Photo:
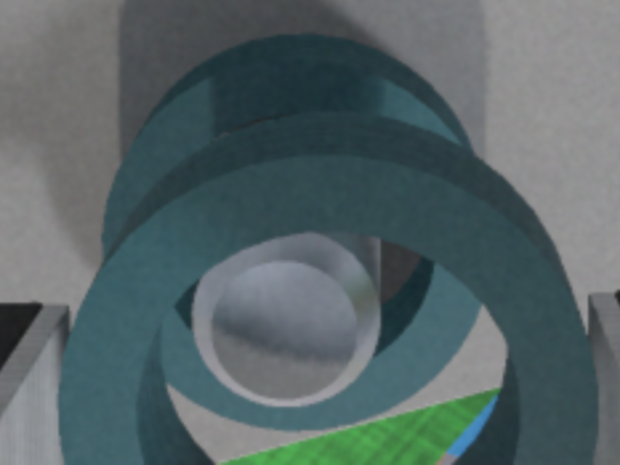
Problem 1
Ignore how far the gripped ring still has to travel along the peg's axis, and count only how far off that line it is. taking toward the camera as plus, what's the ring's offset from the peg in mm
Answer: +3.3 mm

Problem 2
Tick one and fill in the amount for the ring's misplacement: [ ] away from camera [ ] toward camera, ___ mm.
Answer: Toward camera, 3.3 mm

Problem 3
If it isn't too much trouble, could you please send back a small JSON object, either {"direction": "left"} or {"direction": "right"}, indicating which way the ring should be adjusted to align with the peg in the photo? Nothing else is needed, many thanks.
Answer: {"direction": "left"}
